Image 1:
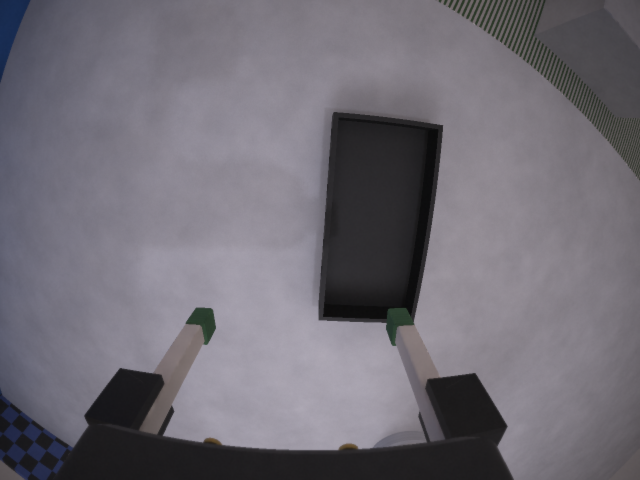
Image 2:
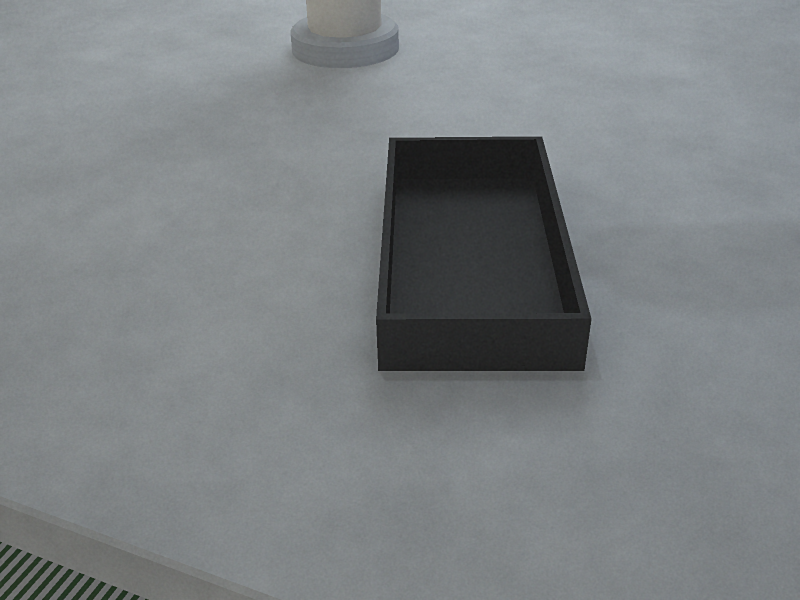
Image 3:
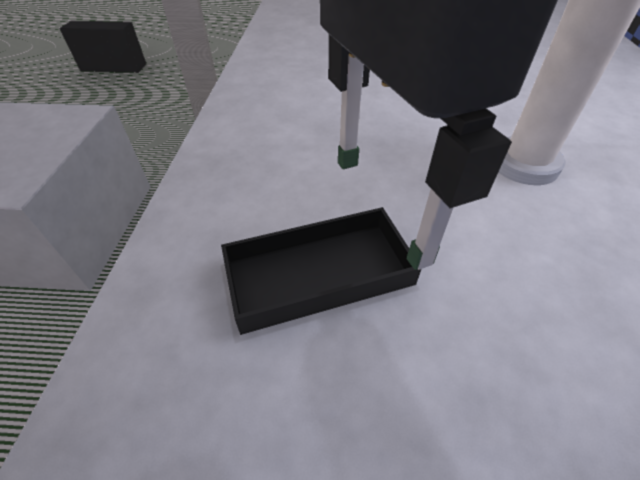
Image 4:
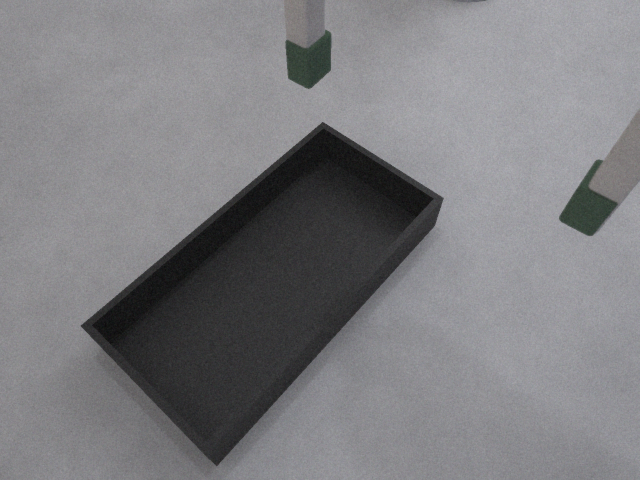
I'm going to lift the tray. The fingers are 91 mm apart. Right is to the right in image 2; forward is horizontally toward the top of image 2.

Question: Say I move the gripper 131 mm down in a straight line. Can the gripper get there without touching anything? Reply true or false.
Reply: true
